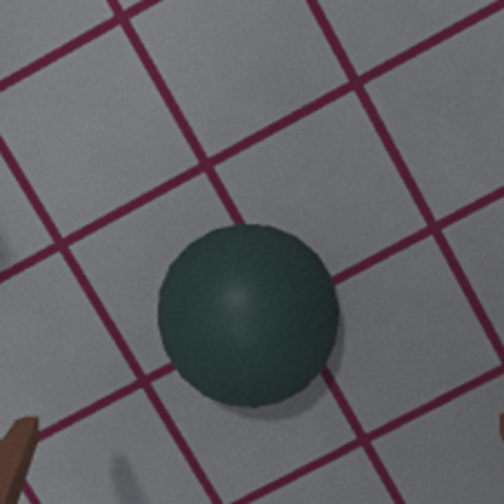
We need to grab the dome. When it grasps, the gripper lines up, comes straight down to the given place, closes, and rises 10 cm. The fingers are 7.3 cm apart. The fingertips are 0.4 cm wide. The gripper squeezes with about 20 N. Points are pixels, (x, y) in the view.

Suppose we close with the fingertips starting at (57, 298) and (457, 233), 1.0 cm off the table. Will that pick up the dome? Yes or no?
No
